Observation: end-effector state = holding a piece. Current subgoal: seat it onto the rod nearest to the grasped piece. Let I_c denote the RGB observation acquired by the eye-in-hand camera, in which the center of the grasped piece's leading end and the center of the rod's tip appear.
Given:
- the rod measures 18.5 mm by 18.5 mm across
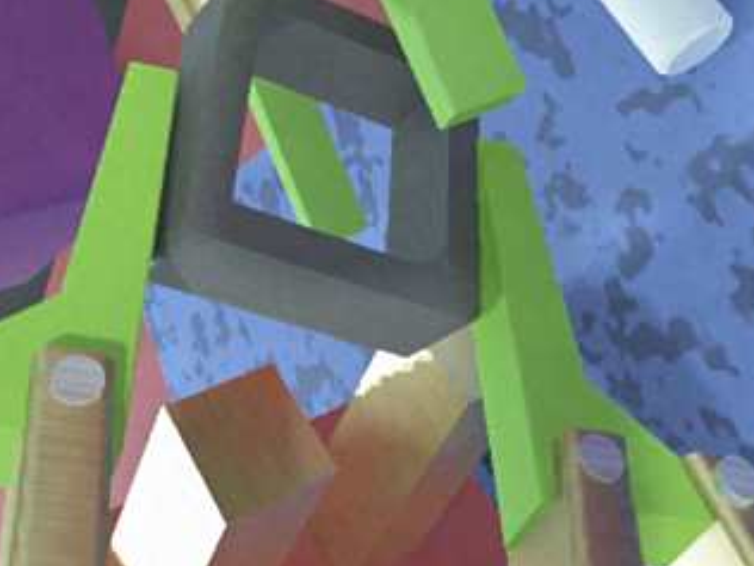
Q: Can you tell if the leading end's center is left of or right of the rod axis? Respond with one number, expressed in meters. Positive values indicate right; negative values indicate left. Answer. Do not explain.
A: -0.008
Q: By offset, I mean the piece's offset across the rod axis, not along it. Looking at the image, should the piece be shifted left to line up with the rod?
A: No
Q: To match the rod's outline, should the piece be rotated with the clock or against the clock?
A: against
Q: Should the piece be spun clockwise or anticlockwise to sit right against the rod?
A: anticlockwise
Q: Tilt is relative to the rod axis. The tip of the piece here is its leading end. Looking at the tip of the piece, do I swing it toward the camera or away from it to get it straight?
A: Toward
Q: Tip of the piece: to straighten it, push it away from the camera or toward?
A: Toward
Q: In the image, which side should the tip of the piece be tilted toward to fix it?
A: Right
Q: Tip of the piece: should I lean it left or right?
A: Right.
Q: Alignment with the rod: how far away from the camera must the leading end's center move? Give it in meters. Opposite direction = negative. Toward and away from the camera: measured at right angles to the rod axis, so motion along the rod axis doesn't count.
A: -0.009
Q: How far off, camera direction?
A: 9 mm too far from the camera.
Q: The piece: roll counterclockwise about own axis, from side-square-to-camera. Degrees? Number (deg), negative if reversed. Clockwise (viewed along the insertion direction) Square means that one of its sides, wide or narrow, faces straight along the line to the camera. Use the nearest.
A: 36
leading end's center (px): (296, 184)
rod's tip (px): (250, 437)
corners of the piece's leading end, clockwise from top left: (187, 18), (422, 112), (413, 362), (131, 278)
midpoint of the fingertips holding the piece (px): (322, 132)
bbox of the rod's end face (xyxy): [162, 362, 337, 525]
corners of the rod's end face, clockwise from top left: (162, 406), (272, 362), (337, 469), (225, 525)
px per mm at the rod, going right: 7.1
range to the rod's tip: 16.3 cm
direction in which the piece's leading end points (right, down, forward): [-0.52, 0.52, 0.68]
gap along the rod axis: 0.040 m
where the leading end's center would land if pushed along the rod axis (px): (221, 364)
